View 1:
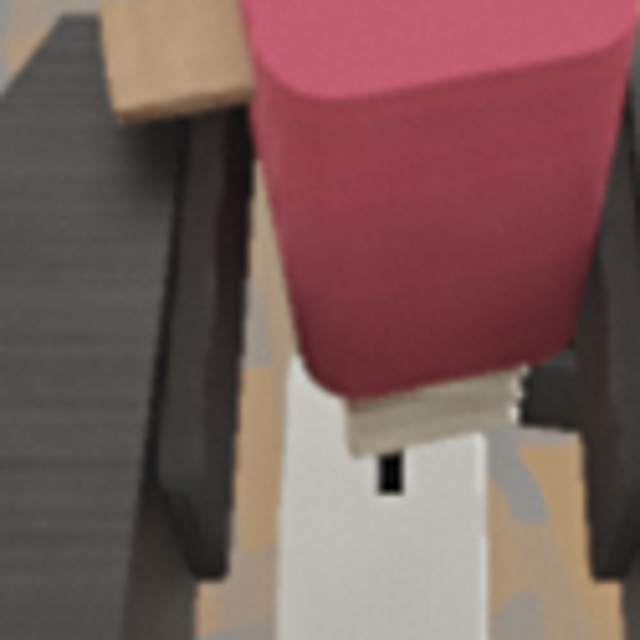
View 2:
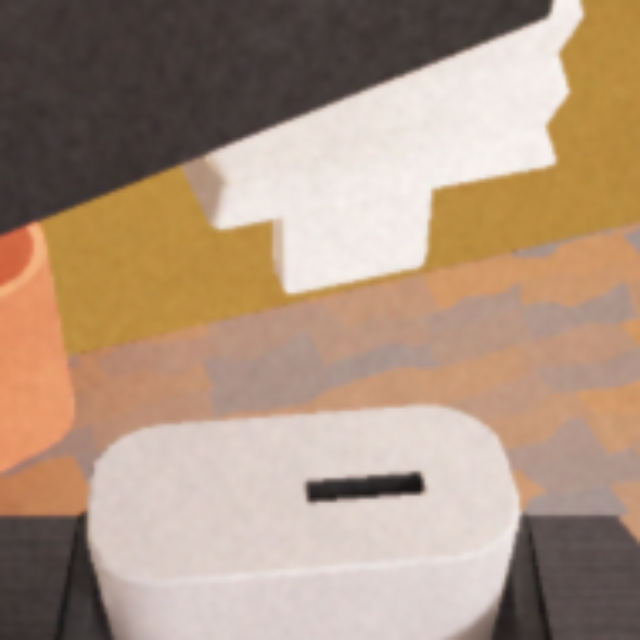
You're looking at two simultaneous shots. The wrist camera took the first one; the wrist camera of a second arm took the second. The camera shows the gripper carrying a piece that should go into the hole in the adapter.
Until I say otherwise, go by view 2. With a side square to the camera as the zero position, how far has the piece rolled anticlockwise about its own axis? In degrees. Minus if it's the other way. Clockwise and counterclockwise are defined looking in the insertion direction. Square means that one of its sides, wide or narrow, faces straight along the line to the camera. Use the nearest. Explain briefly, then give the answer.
Across its tip, its midline runs from (282, 284) to (414, 257)
Square to the camera, that would run from (279, 269) to (419, 271)
So it's rolled about 21° anticlockwise
Final answer: 21

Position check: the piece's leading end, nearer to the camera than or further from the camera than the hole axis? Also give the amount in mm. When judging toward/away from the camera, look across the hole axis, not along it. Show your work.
View 2: tip at (349, 270), hole at (365, 487)
View 1: tip at (404, 362), hole at (390, 442)
Let g be the gap along the axis, d the offset away from view 2's camera, and s the offset to the right in view 2
s ≈ -1.6 mm
In view 2 it looks 12.1 mm out along the axis: 0.69 g + 0.72 d + 0.01 s = 12.1
In view 1 it looks 1.1 mm across the axis (right is positive): -0.98 d + 0.19 s = 1.1
Solving: g = 19.1 mm, d = -1.4 mm
Final answer: nearer, 1.4 mm

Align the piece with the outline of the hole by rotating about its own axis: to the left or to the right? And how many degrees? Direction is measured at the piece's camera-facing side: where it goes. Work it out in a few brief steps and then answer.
Across its tip, its midline runs from (282, 284) to (414, 257)
Matched to the hole, that would run from (279, 275) to (418, 265)
So it's rolled about 13° to the right
Final answer: left, 13 degrees

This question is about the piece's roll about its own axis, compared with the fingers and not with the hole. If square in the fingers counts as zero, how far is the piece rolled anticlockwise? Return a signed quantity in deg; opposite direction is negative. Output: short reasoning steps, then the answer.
Across its tip, its midline runs from (282, 284) to (414, 257)
Square in the fingers, that would run from (279, 275) to (418, 265)
So it's rolled about 13° anticlockwise
Final answer: 13
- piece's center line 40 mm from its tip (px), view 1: (402, 3)
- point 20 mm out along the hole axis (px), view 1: (387, 331)
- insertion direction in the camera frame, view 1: [0.00, 0.57, 0.82]
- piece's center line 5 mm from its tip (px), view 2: (352, 189)
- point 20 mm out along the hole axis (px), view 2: (378, 241)
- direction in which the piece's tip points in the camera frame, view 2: [0.01, 0.63, 0.78]
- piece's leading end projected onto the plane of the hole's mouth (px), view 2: (342, 500)
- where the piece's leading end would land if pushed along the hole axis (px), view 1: (404, 464)

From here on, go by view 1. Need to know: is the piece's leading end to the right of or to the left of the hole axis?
right

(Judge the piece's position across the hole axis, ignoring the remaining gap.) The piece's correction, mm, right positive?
-1.1 mm
